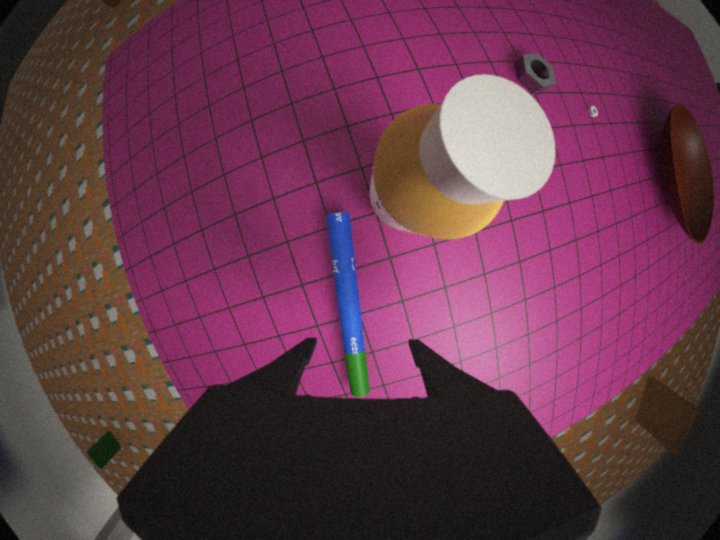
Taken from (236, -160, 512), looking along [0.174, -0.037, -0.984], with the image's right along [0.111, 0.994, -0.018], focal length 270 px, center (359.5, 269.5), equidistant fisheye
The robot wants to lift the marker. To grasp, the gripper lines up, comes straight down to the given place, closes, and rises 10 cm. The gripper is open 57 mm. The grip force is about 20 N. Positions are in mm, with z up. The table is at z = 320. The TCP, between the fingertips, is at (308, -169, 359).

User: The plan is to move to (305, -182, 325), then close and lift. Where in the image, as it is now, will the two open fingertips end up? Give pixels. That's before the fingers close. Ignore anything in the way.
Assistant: (307, 317) and (383, 319)

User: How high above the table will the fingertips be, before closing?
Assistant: 5 mm

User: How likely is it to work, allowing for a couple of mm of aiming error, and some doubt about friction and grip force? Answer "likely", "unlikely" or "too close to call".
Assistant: likely
